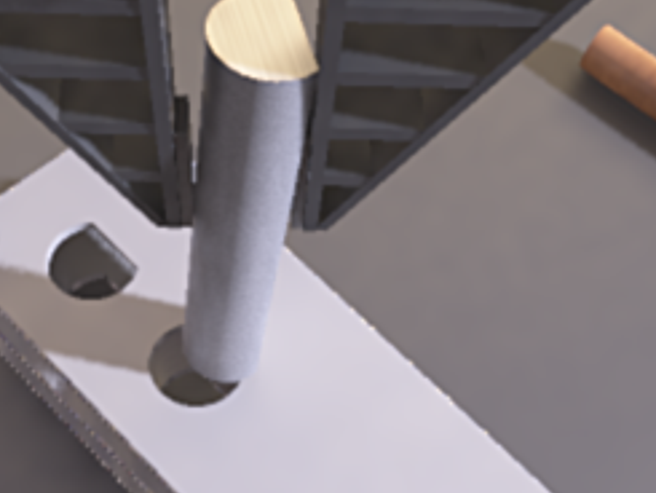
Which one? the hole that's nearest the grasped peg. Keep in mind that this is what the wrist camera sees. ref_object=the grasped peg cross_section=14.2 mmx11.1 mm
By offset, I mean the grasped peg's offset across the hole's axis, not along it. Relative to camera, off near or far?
Far

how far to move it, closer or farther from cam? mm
closer, 2 mm

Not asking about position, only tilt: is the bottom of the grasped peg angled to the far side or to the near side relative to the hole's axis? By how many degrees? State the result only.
Near side, 4 degrees

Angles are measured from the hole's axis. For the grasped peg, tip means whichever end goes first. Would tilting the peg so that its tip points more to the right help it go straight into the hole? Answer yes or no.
yes

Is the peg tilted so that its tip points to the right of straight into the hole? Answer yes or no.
no

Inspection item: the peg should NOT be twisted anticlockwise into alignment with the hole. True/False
False

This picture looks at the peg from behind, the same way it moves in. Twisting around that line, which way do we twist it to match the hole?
Counterclockwise.

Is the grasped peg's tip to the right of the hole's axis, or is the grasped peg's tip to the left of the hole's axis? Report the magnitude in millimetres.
Right, 5 mm

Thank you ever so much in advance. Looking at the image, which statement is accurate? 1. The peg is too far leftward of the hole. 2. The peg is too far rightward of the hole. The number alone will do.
2
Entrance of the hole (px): x=196, y=364
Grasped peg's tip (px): x=225, y=345
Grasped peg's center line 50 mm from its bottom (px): x=257, y=122
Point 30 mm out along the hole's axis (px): x=188, y=263
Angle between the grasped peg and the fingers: 7 degrees
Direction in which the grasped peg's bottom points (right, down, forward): [-0.14, 0.43, 0.89]
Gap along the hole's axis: 2 mm
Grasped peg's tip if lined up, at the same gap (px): x=196, y=358
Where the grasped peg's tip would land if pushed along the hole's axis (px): x=225, y=351
